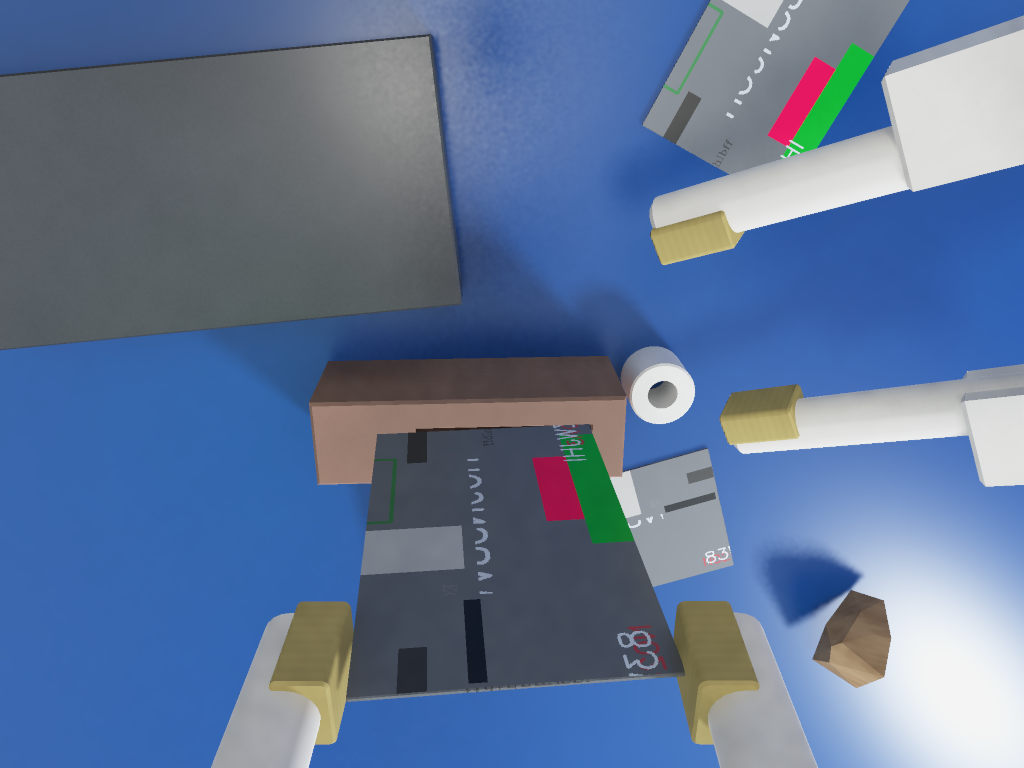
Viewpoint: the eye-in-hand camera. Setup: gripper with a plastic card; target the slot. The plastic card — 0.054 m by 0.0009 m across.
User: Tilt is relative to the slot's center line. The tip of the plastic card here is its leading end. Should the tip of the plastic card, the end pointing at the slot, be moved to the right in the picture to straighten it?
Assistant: Yes
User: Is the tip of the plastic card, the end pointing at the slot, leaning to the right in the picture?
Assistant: No
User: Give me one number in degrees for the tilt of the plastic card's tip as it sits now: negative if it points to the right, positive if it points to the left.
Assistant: +2°
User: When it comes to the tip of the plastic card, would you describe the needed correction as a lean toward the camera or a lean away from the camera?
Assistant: Away
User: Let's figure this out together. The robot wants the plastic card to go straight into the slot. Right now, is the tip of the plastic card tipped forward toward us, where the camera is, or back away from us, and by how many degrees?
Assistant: Forward toward us, 3 degrees.
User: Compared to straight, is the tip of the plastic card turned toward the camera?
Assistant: Yes
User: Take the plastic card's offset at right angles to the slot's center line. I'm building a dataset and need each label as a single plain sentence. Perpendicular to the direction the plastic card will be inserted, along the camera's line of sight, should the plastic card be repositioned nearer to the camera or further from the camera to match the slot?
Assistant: It should be repositioned further from the camera.
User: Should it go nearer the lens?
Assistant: No
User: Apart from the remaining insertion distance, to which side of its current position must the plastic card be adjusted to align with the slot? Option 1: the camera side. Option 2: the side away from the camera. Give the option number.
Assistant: 2
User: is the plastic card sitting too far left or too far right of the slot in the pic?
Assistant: too far left
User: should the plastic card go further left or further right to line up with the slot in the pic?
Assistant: further right
